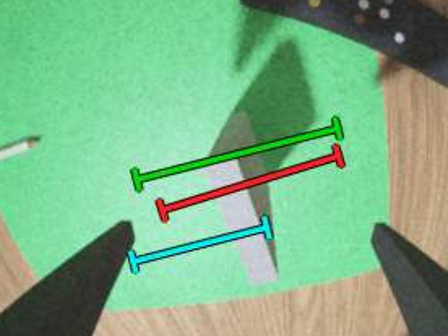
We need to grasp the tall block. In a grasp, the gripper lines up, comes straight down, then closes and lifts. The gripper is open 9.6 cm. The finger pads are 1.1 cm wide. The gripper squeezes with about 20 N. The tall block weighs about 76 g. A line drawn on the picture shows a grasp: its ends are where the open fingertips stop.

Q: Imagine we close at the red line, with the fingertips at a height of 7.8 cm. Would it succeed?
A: Yes
